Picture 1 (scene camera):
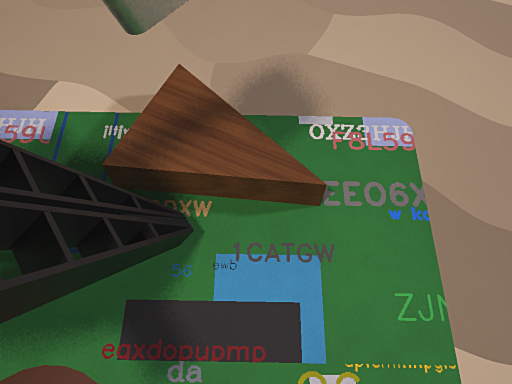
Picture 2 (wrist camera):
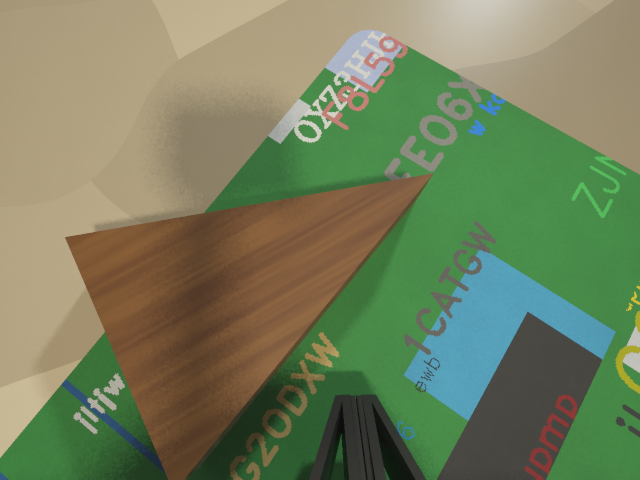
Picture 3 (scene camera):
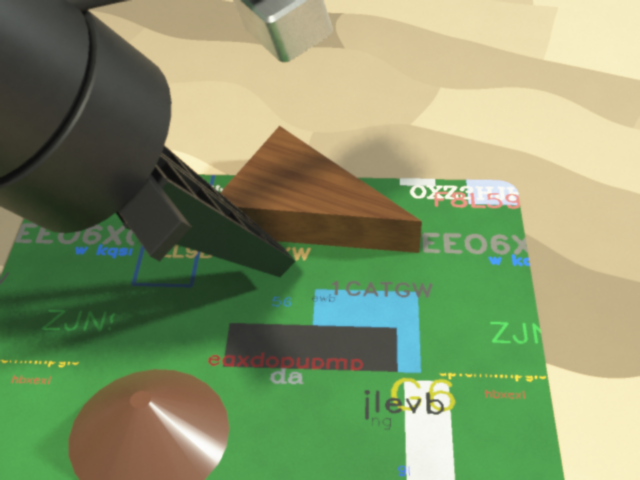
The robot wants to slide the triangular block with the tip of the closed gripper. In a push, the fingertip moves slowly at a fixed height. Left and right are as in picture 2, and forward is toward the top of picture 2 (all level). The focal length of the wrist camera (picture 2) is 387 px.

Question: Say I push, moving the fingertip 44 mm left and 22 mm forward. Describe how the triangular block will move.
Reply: It slides, and turns clockwise by about 35° (seen from above).

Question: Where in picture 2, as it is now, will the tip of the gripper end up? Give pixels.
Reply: (197, 329)

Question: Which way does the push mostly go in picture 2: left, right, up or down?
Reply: left
